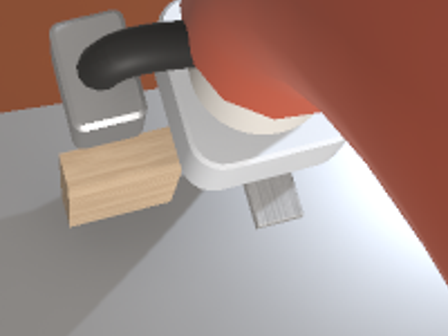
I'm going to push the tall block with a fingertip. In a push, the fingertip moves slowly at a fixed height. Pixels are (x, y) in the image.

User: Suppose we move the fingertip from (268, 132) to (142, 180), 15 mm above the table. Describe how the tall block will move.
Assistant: It slides along with almost no turn.
